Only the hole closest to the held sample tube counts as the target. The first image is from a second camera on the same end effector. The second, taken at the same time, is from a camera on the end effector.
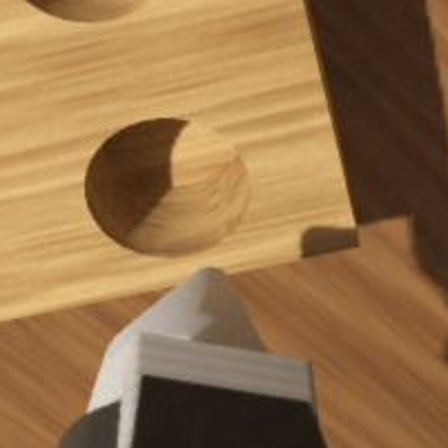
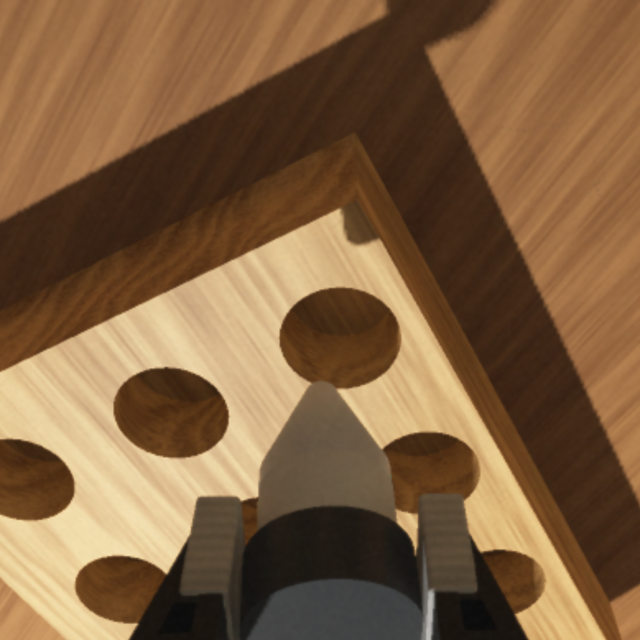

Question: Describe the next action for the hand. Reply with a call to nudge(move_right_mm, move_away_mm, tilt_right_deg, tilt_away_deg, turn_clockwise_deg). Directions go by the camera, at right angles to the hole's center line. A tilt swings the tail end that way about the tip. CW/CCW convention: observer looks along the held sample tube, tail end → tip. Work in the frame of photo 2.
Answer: nudge(3.6, 5.8, -3, -7, 0)
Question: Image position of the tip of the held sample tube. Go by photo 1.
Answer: (211, 282)
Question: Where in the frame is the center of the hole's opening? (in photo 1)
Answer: (167, 190)
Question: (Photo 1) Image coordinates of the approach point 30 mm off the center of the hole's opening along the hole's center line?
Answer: (162, 313)
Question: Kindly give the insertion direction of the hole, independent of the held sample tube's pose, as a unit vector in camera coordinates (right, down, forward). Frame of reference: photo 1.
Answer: [0.00, -0.54, 0.84]
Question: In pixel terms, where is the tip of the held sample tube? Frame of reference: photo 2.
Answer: (320, 391)
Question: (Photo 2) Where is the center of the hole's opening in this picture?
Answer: (340, 340)
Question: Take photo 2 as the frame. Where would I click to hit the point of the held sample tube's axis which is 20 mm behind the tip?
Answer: (325, 477)
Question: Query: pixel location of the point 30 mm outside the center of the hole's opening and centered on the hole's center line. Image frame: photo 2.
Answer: (340, 431)
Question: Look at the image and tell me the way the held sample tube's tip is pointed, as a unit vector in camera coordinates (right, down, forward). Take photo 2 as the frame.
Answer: [-0.05, -0.65, 0.76]
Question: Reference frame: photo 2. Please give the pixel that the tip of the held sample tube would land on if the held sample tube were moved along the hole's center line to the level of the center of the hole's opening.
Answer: (323, 316)
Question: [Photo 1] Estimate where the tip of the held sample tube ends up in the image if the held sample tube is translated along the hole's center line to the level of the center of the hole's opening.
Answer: (209, 179)
